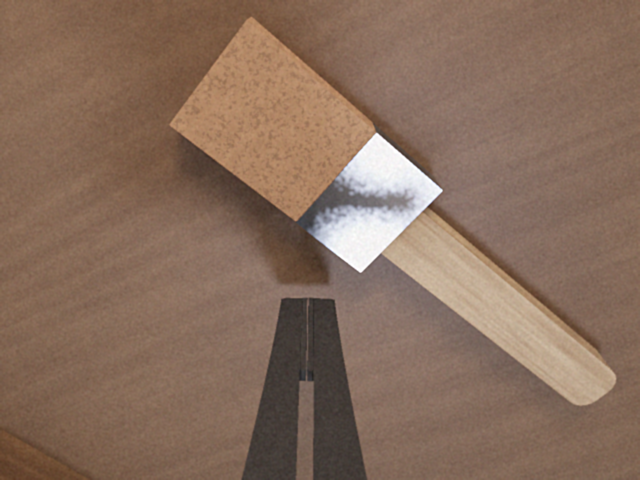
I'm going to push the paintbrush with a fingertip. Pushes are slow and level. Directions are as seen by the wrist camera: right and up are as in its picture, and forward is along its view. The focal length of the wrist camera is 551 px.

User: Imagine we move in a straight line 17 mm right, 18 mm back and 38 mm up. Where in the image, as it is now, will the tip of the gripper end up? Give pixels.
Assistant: (364, 182)

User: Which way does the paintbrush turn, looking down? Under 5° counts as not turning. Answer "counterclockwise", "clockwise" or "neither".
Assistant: clockwise

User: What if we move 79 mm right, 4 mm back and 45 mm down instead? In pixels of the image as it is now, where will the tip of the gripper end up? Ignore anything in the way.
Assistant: (552, 442)

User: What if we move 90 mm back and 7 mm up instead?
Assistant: (296, 320)

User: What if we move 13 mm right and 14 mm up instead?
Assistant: (348, 259)
